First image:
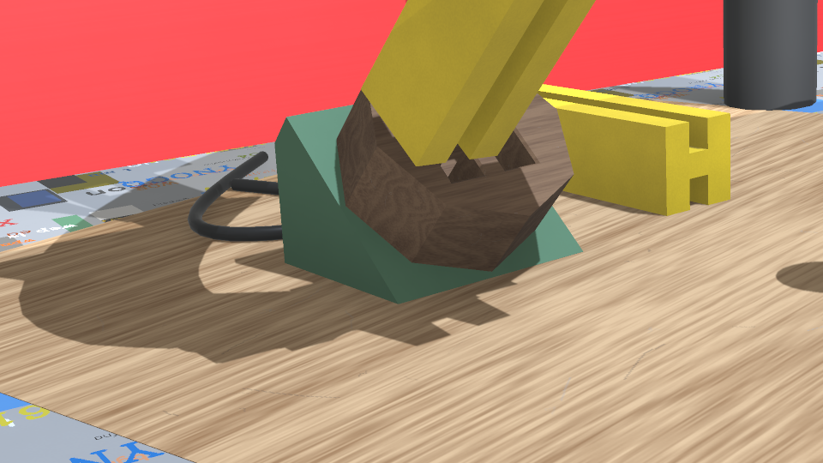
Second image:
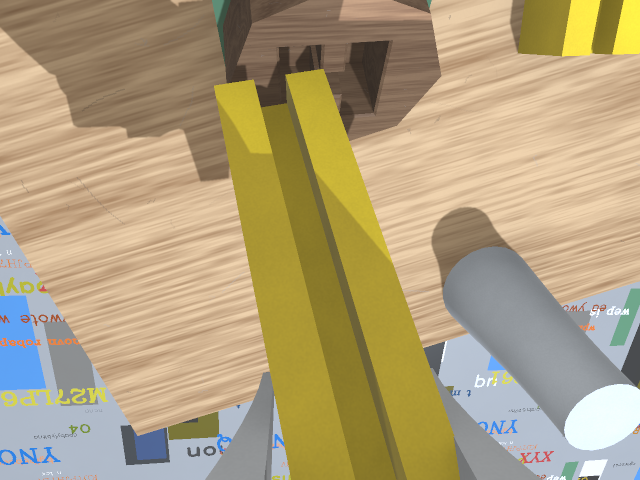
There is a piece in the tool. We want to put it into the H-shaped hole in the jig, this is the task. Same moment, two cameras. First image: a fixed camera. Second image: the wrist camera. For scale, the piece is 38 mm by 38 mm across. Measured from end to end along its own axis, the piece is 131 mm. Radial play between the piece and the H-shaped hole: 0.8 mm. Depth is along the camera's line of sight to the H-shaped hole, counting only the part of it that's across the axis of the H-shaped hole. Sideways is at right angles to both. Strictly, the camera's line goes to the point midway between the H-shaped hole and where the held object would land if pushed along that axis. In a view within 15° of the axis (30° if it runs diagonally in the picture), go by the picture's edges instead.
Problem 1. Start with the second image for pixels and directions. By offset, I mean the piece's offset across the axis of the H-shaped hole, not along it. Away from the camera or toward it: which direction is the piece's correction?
Away from the camera.

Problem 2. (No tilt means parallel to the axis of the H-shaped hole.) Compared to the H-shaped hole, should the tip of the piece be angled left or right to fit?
Right.

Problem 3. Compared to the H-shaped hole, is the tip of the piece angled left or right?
Left.

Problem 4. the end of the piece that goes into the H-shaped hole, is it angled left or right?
left

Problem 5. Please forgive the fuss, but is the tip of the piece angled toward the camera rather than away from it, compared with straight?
No

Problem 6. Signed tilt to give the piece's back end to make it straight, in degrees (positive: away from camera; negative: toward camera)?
+3°

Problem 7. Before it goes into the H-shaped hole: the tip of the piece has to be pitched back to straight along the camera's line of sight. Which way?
Toward the lens

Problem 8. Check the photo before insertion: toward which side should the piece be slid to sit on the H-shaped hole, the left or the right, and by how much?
The right, 24.0 mm

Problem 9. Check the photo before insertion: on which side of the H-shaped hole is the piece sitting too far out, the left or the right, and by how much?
The left, 24.0 mm

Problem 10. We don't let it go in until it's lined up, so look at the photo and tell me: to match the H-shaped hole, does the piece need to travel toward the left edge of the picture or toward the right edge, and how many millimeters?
Toward the right edge, 24.0 mm
